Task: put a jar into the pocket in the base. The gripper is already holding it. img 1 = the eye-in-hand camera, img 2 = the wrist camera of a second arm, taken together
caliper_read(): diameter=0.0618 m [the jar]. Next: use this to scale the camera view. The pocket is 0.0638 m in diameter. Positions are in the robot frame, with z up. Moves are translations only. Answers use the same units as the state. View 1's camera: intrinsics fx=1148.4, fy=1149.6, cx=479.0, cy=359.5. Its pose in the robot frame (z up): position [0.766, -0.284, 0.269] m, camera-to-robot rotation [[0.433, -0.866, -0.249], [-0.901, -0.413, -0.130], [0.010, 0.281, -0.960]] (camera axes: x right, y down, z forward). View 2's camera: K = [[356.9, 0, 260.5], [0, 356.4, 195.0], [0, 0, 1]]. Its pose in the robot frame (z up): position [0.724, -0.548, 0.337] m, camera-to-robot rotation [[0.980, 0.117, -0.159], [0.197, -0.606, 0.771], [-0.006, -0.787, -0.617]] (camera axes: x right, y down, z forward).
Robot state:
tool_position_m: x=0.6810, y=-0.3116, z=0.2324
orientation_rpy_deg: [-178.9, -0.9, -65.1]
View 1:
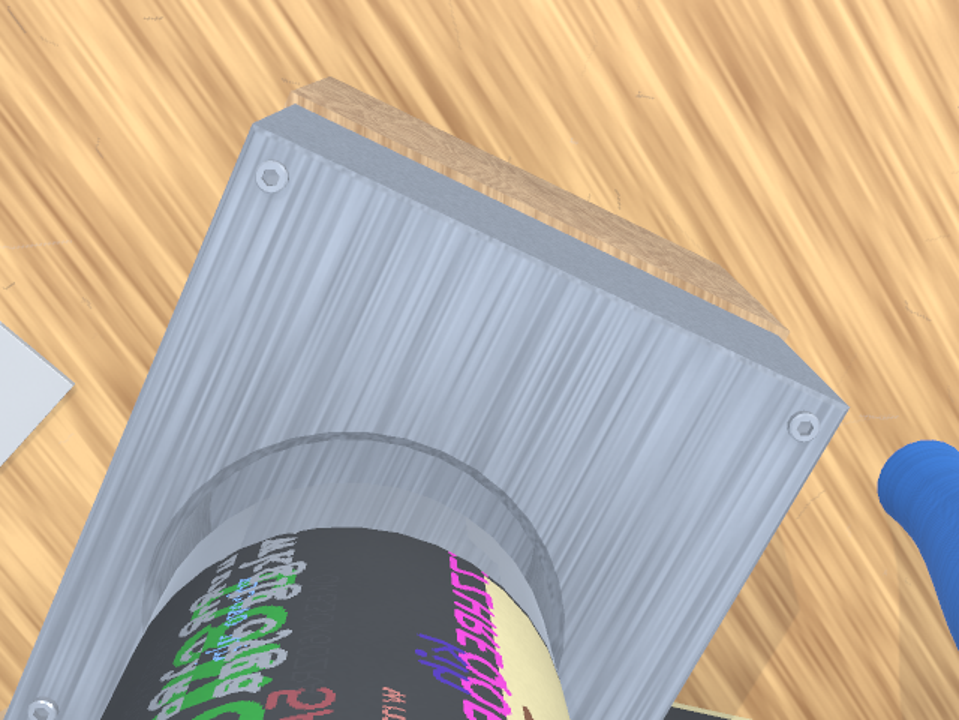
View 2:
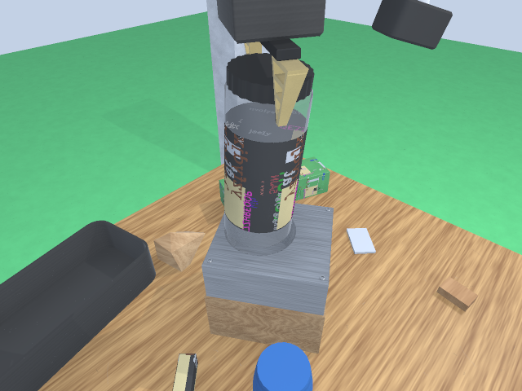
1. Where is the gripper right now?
x=0.6810, y=-0.3116, z=0.2324
